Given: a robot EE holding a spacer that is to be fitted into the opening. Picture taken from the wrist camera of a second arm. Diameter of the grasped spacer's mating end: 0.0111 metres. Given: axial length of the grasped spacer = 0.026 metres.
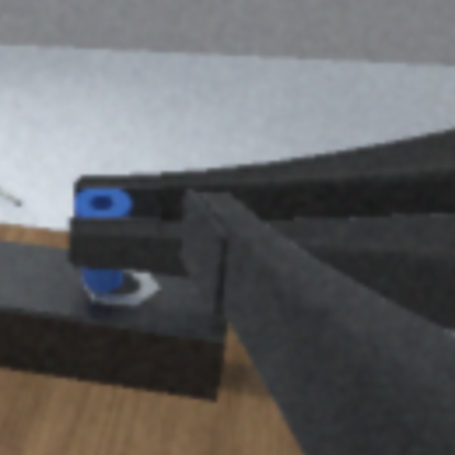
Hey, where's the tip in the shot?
(102, 278)
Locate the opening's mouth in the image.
(119, 282)
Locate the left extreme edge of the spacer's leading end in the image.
(82, 278)
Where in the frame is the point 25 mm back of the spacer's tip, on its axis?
(101, 205)
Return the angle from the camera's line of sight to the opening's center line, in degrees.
57.4°
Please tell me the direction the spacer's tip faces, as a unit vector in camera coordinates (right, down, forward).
[0.09, 0.81, 0.58]
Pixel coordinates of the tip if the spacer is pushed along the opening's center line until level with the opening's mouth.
(102, 281)
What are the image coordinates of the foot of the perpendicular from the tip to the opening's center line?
(119, 279)
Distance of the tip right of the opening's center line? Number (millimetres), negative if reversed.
-4.7
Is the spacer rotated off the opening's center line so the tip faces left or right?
right
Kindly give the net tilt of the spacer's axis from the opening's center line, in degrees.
7.9°
